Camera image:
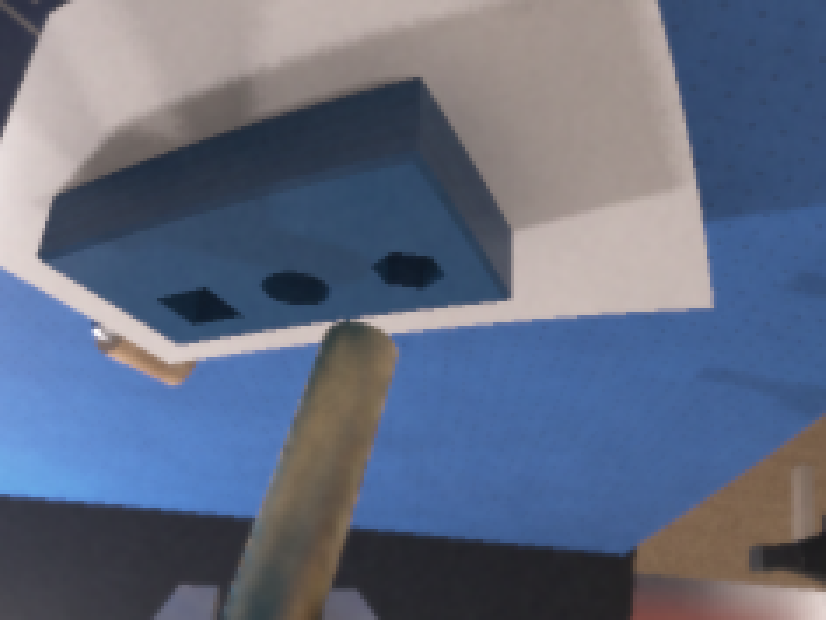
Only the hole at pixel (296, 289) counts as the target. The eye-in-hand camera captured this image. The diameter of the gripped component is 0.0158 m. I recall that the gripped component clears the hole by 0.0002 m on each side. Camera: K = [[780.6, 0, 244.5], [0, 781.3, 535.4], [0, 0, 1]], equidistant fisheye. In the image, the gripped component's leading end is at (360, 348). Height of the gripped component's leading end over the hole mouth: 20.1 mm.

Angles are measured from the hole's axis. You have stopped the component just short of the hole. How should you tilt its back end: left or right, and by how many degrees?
Right, 10°
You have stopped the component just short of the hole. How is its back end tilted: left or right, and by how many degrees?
Left, 10°
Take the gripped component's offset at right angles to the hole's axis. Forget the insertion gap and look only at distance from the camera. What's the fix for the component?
Move it away from the camera.
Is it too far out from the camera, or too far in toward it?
Too far in toward the camera, 15 mm.
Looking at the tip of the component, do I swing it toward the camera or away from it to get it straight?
Toward
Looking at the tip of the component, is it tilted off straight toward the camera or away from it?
Away
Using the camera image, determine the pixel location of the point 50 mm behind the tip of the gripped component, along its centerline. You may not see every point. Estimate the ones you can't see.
(290, 562)
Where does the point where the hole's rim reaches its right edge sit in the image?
(331, 293)
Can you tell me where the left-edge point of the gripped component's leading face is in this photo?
(322, 339)
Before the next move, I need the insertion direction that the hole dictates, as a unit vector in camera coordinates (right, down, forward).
[0.14, -0.98, 0.17]
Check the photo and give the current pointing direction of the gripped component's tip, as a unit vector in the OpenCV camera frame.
[0.31, -0.85, 0.43]
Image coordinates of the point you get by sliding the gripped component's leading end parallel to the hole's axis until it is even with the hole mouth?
(368, 264)
